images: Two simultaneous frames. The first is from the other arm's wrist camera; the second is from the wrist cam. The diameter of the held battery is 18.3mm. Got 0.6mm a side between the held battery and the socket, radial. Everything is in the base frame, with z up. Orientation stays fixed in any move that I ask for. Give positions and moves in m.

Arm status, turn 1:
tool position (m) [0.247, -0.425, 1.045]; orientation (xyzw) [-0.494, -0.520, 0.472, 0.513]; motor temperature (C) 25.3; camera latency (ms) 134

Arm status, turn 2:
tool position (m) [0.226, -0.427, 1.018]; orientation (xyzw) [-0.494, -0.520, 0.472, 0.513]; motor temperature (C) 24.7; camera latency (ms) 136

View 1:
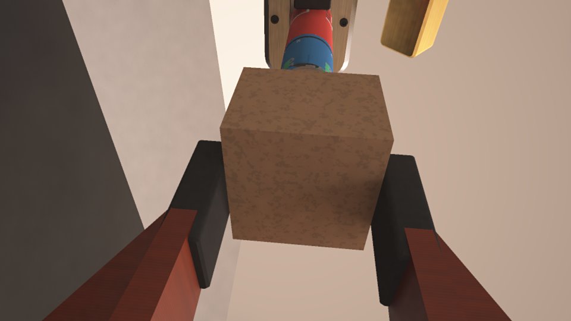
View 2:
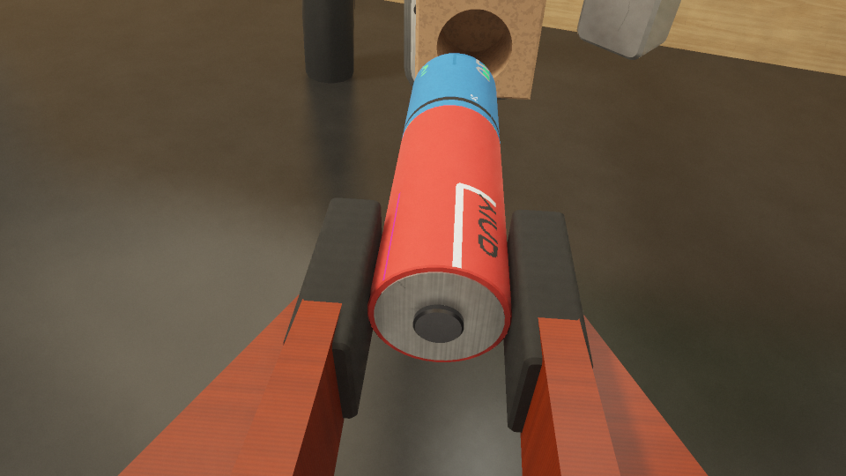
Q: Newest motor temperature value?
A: 24.7 C
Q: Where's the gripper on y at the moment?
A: -0.427 m
